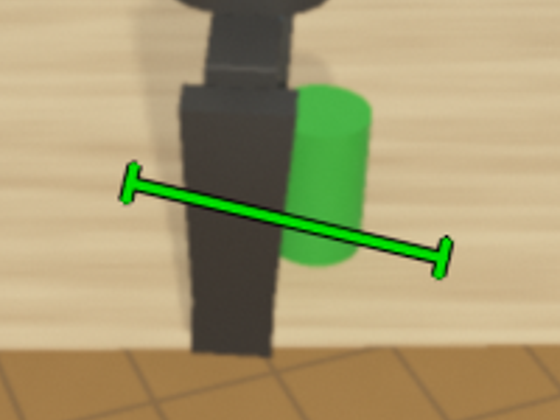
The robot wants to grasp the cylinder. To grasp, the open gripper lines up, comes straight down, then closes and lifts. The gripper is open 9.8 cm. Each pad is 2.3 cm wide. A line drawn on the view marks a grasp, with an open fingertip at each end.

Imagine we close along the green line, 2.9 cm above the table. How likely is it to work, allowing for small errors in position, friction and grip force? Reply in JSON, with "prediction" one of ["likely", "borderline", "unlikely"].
{"prediction": "unlikely"}
